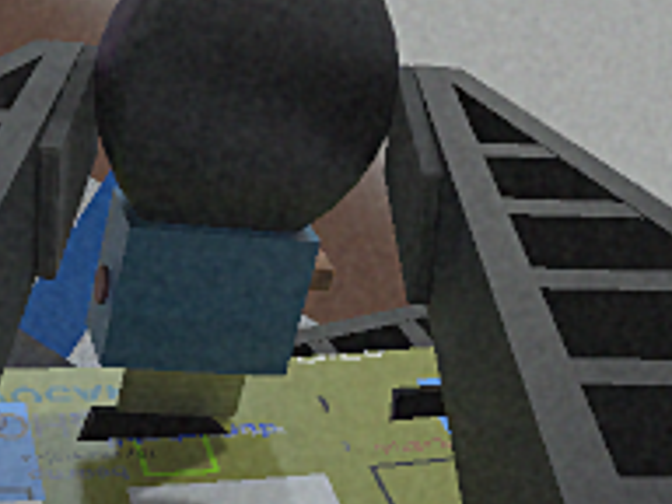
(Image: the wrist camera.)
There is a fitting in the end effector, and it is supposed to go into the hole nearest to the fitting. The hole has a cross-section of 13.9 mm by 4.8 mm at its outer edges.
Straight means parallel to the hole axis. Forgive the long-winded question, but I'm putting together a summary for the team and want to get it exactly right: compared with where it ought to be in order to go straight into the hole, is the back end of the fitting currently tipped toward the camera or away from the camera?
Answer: Away
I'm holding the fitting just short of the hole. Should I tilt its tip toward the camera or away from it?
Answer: Away from the camera.
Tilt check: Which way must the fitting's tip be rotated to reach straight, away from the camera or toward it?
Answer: The tip must be rotated 3° away from the camera.
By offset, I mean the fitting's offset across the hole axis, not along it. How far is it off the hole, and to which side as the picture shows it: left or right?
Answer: 2.2 mm to the right
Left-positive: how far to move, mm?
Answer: 2.2 mm
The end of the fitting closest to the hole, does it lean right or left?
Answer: It leans left.
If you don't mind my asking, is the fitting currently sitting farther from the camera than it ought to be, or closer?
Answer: farther
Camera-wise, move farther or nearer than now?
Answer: Nearer
